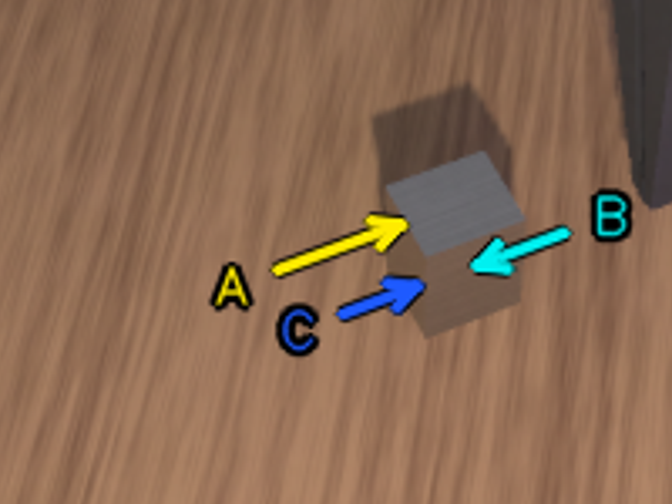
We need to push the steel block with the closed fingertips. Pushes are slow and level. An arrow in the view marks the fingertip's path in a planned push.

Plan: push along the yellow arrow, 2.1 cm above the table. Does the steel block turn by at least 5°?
Yes
